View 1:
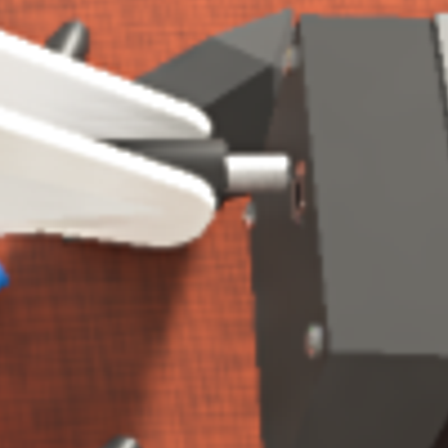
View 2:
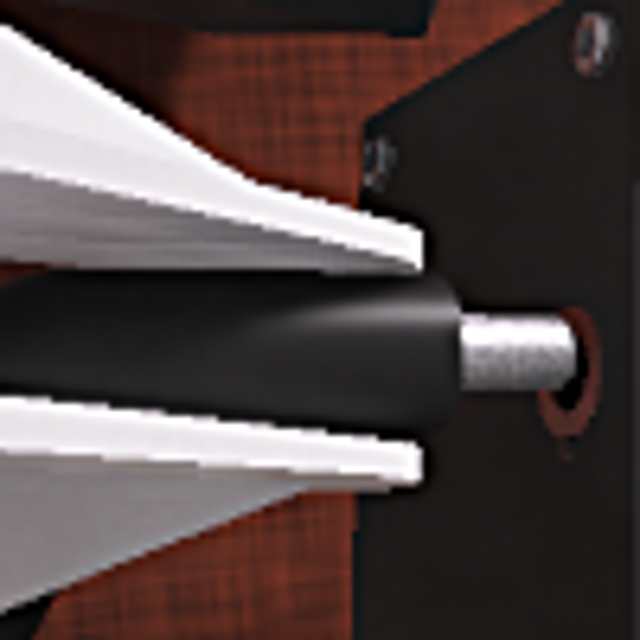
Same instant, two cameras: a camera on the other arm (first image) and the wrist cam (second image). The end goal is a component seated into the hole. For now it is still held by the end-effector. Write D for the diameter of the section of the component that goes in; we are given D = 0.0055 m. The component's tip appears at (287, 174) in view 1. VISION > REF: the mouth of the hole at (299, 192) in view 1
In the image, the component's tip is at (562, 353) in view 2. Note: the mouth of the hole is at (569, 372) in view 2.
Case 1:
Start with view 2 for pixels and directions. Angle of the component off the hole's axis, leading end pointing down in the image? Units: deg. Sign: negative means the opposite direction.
-4

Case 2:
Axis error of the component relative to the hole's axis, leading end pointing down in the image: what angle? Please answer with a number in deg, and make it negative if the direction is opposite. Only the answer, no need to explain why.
-4
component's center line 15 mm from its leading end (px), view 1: (195, 174)
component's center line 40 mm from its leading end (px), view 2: (27, 357)
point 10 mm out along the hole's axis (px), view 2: (449, 363)
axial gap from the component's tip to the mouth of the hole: 2 mm
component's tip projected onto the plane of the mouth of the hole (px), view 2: (591, 356)
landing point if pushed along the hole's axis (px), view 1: (303, 174)

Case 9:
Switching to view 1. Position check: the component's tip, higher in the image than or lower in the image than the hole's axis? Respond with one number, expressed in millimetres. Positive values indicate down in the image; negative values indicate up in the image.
-3

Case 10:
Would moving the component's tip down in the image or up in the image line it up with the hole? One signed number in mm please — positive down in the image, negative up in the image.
3

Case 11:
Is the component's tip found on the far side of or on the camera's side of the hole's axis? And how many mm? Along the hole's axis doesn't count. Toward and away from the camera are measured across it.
camera's side, 2 mm
